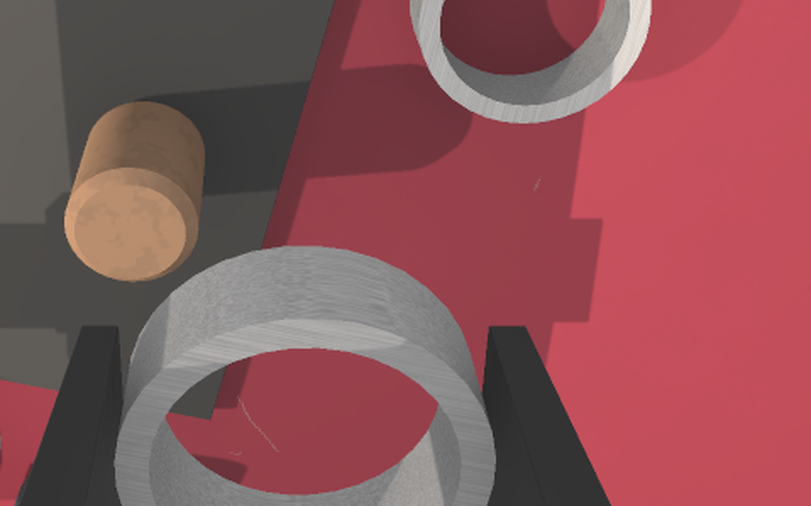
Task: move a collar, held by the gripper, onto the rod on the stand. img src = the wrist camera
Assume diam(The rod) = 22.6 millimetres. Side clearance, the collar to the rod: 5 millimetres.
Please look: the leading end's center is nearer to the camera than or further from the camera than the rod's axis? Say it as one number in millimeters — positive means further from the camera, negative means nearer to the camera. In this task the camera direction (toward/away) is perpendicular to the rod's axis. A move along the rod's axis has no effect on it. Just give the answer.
-15.8
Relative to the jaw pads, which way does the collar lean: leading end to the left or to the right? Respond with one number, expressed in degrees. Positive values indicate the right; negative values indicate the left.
0
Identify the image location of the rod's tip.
(130, 232)
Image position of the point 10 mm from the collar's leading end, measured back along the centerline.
(304, 456)
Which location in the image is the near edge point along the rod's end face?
(132, 185)
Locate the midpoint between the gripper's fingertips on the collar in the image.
(302, 406)
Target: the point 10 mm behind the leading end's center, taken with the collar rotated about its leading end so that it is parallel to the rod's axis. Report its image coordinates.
(303, 456)
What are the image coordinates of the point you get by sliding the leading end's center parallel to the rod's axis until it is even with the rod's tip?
(288, 162)
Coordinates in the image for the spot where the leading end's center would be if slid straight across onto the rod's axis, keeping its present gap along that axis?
(81, 477)
